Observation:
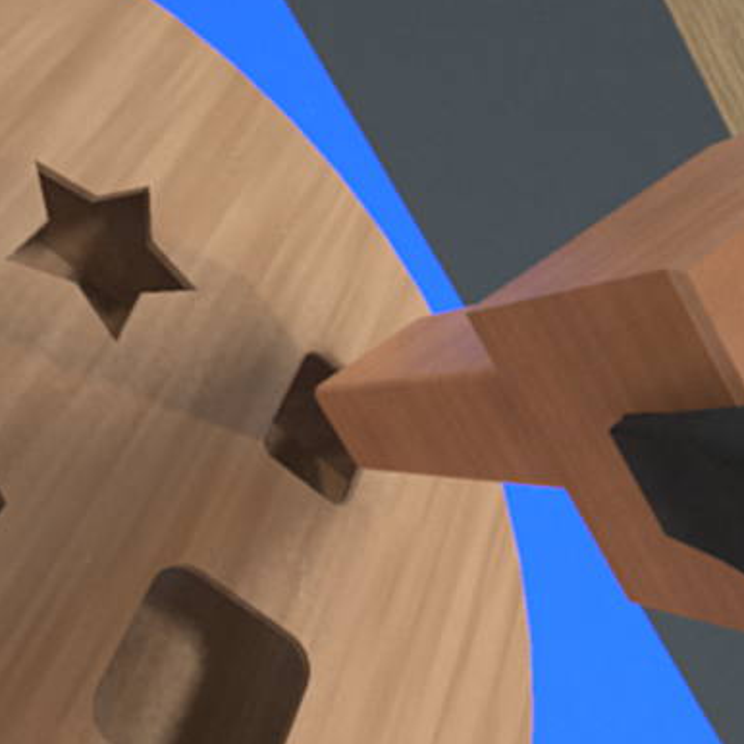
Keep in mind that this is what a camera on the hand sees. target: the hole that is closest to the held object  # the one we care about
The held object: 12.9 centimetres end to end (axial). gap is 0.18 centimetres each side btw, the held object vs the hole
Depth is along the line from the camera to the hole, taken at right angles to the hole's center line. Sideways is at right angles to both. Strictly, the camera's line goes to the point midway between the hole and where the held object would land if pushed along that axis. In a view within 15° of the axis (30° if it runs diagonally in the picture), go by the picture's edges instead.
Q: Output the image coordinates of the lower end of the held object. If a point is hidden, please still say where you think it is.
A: (391, 392)
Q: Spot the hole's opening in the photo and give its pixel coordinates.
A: (327, 423)
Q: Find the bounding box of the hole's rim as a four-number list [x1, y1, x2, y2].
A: [261, 342, 386, 508]
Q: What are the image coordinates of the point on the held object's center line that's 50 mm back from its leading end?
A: (511, 383)
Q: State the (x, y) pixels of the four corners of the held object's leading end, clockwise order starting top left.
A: (316, 392), (422, 321), (463, 393), (361, 465)
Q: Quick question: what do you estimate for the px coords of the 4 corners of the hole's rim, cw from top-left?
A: (312, 342), (386, 403), (343, 508), (261, 446)
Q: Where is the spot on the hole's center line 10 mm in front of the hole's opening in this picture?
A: (353, 406)
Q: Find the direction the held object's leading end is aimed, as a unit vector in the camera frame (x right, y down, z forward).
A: [-0.34, 0.00, 0.94]
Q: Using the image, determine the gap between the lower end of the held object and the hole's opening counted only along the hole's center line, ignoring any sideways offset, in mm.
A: 26 mm
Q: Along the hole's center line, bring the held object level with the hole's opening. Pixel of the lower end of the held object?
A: (319, 440)
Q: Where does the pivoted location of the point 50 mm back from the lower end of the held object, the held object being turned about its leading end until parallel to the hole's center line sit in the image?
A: (569, 276)
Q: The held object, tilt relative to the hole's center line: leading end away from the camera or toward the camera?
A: away
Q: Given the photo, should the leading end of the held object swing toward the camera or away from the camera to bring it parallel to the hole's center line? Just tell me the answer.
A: toward
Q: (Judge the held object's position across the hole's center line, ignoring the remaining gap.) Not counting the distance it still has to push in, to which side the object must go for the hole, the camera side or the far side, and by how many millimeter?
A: To the far side, 5 mm.
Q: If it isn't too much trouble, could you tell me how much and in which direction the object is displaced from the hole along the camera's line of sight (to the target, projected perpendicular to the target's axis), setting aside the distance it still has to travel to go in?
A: 5 mm toward the camera
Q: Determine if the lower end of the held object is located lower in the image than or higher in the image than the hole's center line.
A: lower
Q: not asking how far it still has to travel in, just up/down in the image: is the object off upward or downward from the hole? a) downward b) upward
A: a
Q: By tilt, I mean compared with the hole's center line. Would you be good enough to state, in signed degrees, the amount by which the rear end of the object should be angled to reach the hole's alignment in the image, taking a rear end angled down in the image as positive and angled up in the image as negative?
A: -11°
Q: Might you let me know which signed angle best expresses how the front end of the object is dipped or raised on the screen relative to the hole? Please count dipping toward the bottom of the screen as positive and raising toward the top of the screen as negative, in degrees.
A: -11°
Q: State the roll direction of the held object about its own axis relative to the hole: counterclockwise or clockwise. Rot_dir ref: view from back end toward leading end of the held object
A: clockwise
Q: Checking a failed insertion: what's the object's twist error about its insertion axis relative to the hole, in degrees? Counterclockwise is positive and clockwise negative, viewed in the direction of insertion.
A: -21°
